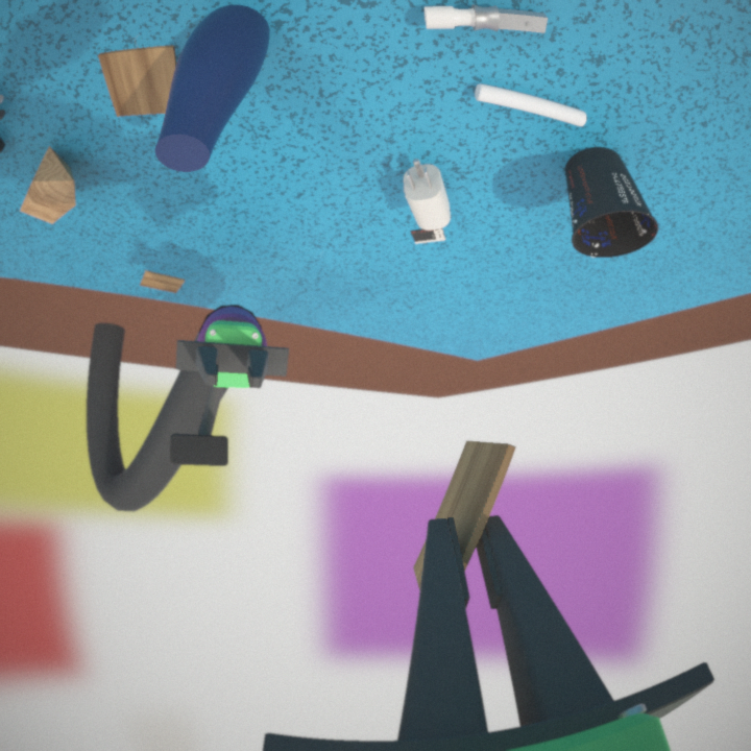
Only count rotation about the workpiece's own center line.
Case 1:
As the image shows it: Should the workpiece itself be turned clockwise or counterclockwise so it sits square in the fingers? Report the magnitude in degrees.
counterclockwise, 22°
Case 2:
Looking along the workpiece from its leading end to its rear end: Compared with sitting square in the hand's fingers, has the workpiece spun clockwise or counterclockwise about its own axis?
counterclockwise
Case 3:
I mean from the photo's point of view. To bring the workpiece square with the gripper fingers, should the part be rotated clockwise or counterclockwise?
counterclockwise
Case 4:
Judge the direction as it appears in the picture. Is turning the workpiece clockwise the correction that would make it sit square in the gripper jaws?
no
